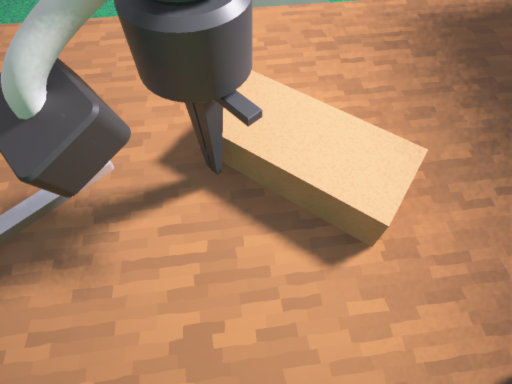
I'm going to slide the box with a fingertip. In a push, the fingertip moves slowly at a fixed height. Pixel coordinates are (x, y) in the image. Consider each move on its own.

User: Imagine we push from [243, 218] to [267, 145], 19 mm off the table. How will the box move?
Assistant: It slides, and turns clockwise by about 15° (seen from above).

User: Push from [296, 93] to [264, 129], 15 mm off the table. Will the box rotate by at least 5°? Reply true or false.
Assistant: true

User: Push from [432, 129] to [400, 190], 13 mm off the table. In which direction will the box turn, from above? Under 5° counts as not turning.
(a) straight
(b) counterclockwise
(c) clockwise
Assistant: c
